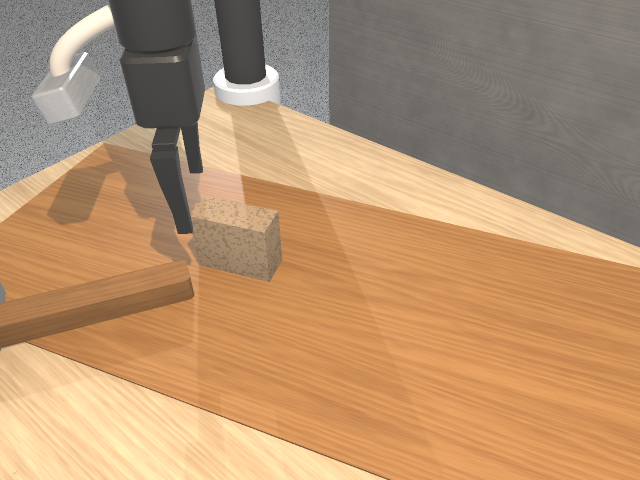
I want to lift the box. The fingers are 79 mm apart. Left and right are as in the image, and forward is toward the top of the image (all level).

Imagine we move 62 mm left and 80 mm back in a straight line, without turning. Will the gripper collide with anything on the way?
No.
